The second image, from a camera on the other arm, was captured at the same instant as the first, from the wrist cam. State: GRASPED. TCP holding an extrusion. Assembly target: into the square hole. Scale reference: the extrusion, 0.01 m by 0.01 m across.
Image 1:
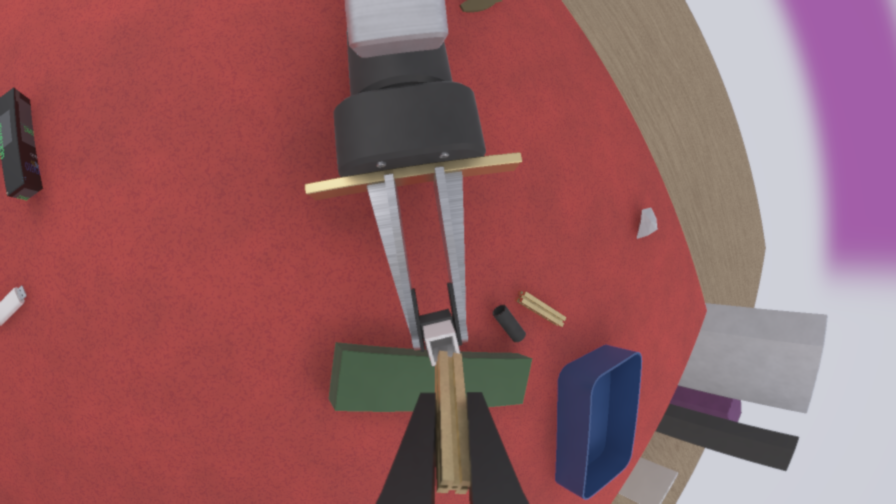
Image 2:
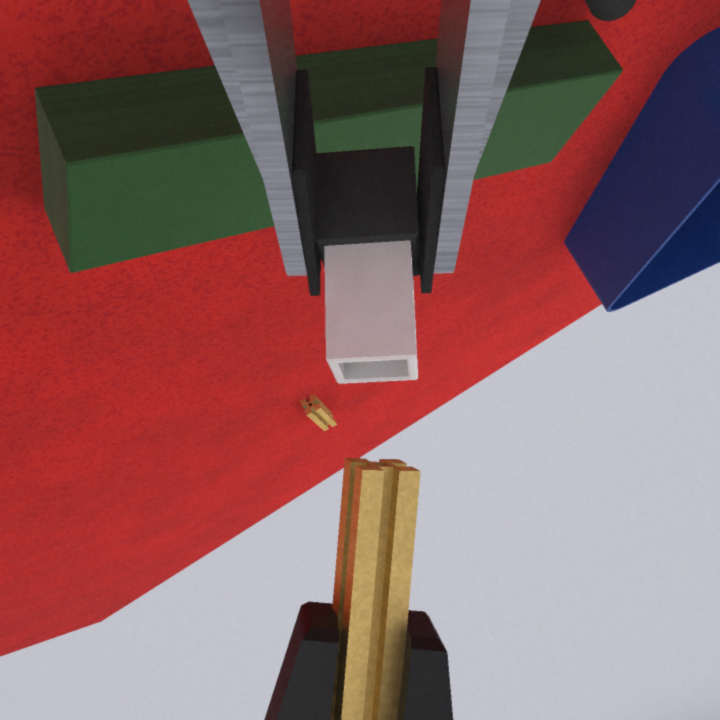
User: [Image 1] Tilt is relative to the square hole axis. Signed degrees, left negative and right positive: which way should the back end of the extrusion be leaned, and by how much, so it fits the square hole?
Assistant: +8°

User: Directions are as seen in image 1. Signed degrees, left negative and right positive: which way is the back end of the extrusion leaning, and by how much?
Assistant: -8°

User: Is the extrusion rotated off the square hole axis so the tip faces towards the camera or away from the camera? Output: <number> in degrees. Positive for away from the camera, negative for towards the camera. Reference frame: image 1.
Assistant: -19

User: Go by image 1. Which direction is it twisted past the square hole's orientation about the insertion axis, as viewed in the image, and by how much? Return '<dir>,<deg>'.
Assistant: clockwise,24

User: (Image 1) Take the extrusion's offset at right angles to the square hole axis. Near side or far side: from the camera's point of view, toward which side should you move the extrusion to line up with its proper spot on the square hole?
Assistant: Far side

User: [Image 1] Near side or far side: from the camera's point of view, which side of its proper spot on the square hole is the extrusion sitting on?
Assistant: Near side

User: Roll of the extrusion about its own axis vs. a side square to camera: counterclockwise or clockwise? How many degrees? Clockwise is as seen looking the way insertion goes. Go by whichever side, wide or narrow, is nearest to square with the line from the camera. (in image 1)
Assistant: clockwise, 14°

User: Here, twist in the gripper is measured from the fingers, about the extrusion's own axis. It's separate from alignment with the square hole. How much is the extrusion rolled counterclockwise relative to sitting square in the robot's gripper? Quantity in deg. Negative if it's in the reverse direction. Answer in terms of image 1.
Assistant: -13
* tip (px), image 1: (447, 360)
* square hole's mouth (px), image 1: (443, 349)
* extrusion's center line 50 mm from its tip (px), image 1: (452, 454)
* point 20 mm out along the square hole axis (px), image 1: (447, 366)
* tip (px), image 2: (381, 464)
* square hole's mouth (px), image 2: (374, 371)
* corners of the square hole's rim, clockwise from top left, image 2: (337, 363), (406, 360), (409, 378), (344, 381)
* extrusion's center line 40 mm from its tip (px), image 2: (361, 697)
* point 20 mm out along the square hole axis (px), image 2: (378, 486)
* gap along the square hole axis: 1.66 cm
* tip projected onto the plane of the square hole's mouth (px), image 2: (378, 368)
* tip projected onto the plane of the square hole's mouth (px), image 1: (444, 346)
